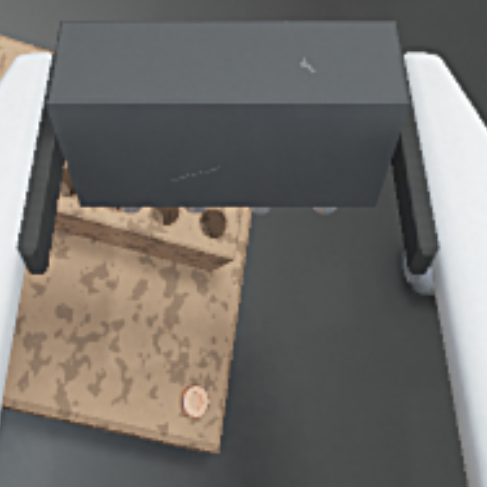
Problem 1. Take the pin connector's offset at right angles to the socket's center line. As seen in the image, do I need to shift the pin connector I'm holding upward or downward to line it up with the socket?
upward
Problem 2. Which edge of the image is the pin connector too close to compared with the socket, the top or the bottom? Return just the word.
bottom
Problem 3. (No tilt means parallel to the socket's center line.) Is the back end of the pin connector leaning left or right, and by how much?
Left, 21°
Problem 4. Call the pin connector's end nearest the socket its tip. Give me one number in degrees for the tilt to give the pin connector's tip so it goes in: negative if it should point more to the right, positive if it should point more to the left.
+21°
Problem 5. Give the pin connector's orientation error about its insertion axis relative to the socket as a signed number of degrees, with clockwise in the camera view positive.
-8°
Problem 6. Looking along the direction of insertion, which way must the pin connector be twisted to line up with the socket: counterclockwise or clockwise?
clockwise
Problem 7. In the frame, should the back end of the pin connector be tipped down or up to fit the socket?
down
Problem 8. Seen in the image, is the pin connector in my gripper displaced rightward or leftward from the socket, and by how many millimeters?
Rightward, 3.9 mm
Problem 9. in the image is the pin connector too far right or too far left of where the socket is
too far right
